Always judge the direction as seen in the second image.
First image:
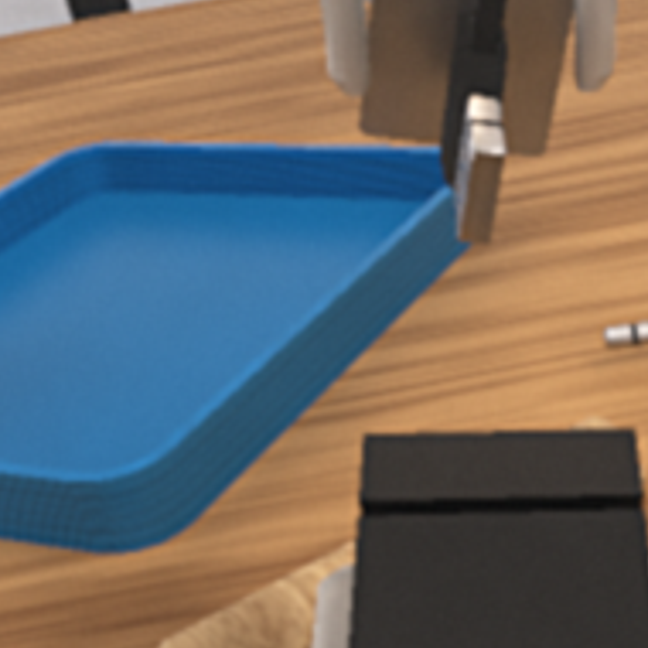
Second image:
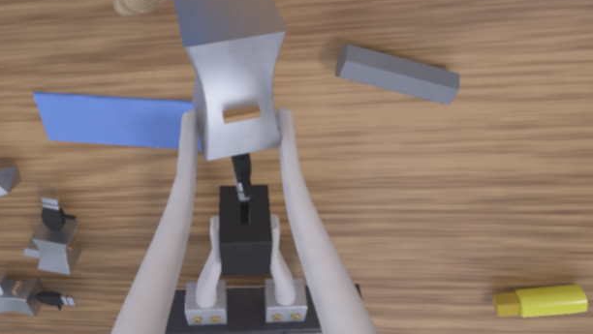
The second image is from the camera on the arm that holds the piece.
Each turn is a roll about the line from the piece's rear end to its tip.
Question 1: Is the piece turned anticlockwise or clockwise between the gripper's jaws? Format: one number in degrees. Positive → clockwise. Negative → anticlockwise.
-10.3
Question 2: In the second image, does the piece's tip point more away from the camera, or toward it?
away
